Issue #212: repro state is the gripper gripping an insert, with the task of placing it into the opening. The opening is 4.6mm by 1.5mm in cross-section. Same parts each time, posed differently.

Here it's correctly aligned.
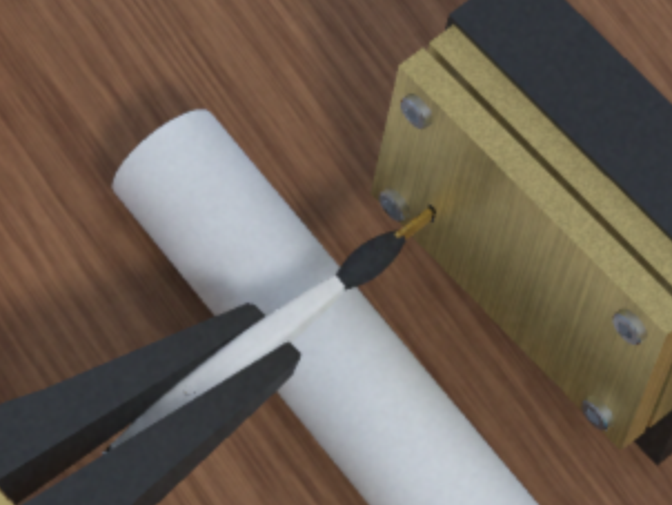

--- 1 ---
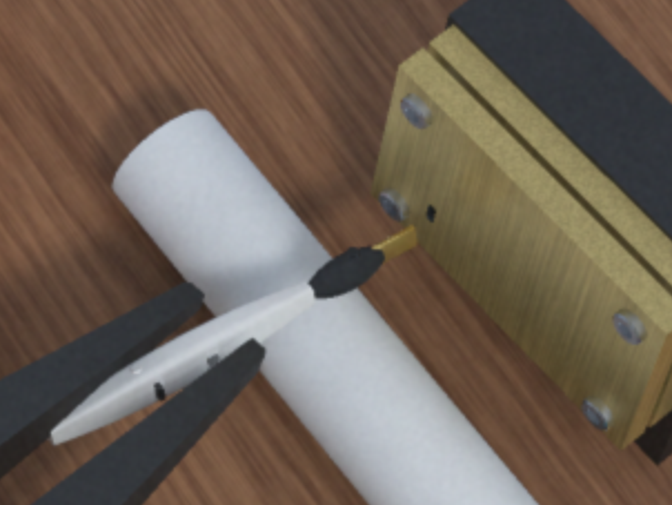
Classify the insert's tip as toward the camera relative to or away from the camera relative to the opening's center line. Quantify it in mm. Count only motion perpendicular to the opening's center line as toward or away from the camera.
Toward, 3.0 mm
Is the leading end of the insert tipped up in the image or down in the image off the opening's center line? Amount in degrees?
Down, 8°

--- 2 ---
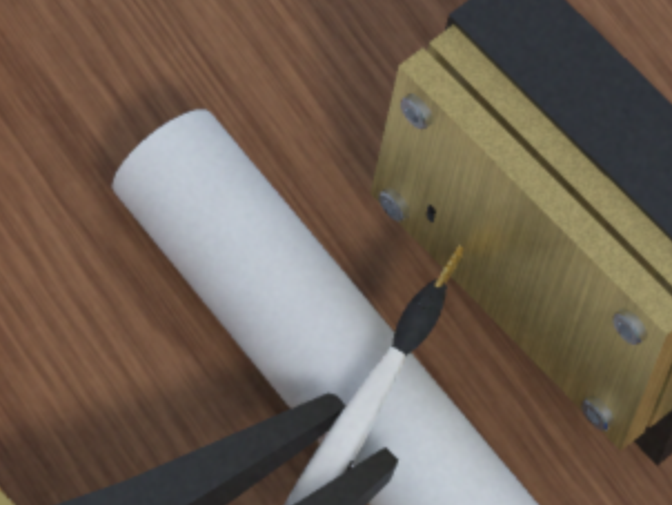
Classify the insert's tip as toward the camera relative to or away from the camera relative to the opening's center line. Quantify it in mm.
Toward, 1.6 mm
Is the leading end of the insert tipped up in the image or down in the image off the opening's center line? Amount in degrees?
Up, 20°

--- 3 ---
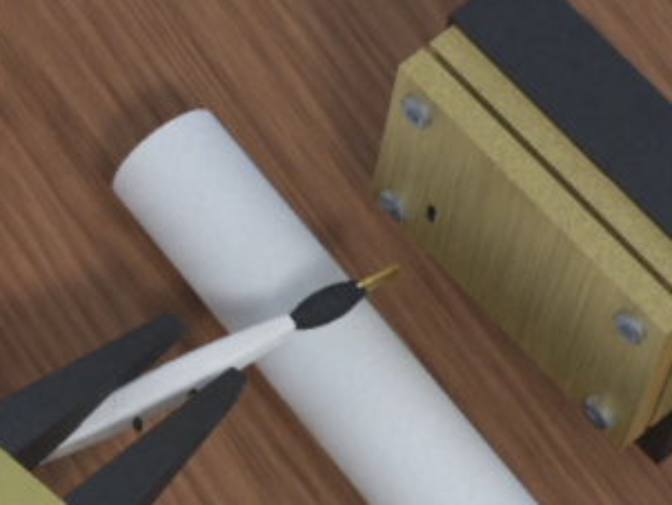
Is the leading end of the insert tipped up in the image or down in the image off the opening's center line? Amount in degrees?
Down, 10°

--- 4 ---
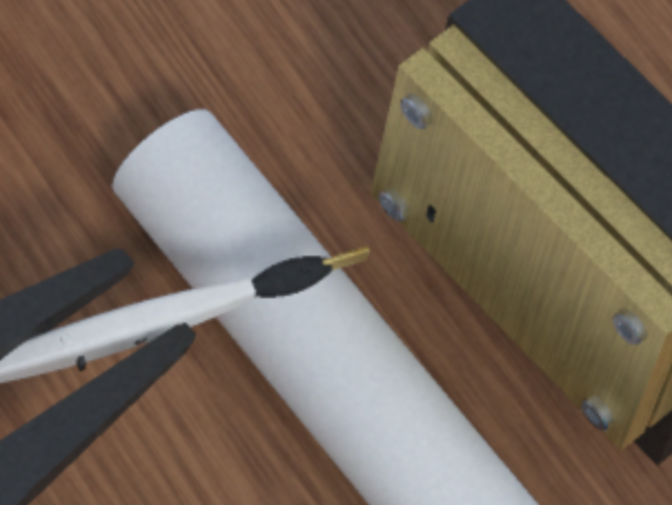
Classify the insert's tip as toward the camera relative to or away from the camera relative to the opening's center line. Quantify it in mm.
Toward, 3.2 mm
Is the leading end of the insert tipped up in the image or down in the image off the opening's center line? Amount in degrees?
Down, 19°

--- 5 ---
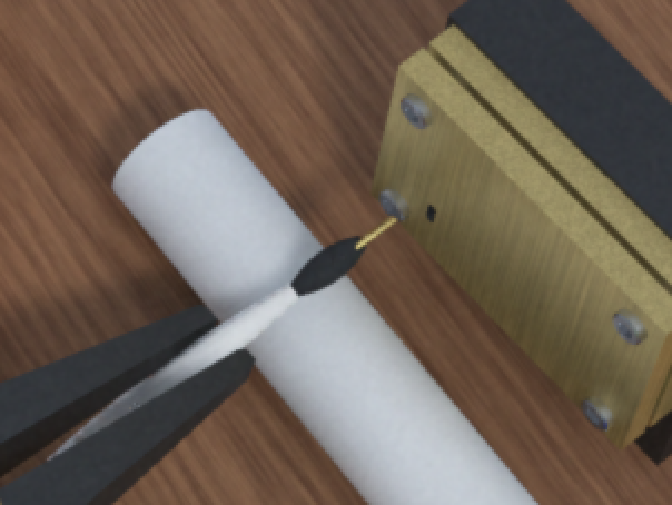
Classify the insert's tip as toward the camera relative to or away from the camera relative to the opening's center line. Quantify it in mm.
Away, 0.5 mm

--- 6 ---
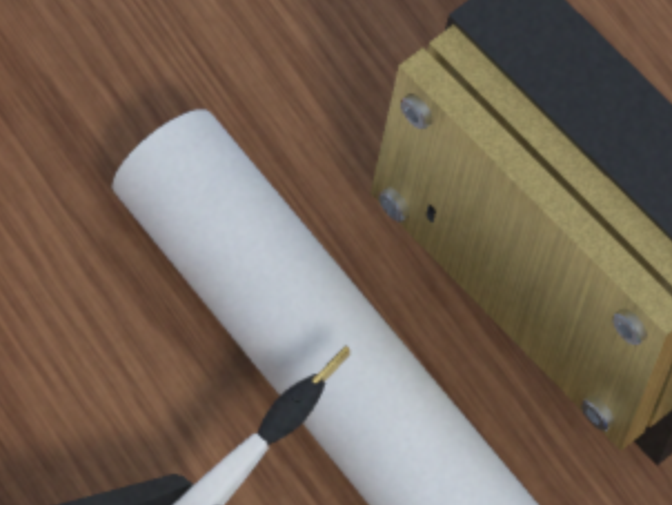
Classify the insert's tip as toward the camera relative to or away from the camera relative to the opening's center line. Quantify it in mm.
Toward, 3.5 mm
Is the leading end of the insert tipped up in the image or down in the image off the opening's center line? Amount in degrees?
Up, 8°

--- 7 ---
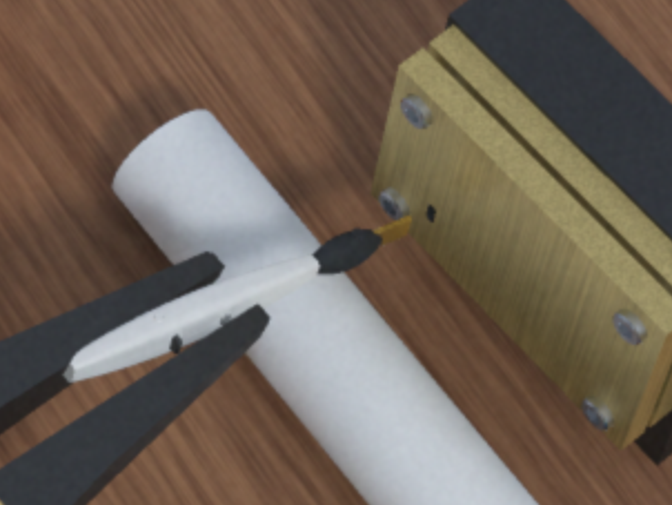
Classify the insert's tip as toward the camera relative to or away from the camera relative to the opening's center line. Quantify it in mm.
Toward, 2.5 mm
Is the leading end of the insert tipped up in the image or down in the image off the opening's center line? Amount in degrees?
Down, 12°
